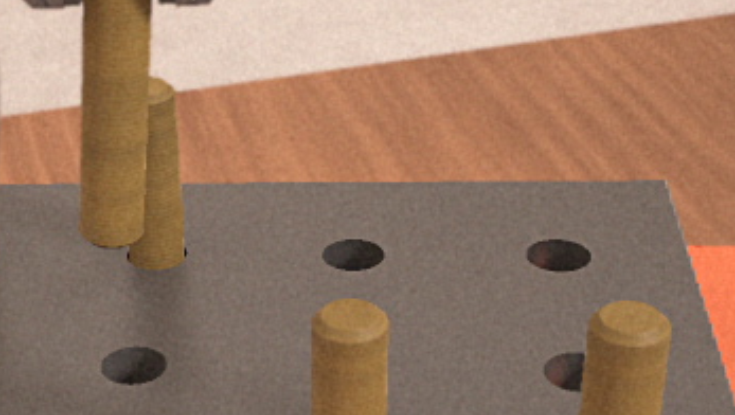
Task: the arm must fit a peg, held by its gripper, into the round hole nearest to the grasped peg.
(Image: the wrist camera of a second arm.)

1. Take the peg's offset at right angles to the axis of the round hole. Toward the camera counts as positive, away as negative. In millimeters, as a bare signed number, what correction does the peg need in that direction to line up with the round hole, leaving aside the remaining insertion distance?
1
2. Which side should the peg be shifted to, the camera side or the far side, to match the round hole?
The camera side, 1 mm.
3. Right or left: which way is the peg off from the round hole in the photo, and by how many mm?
Left, 1 mm
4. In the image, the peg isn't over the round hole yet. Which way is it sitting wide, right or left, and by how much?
Left, 1 mm
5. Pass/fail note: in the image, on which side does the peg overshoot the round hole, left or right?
Left
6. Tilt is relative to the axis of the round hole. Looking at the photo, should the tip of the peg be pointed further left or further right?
It should be pointed further right.
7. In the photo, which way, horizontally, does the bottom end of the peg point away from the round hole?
Left
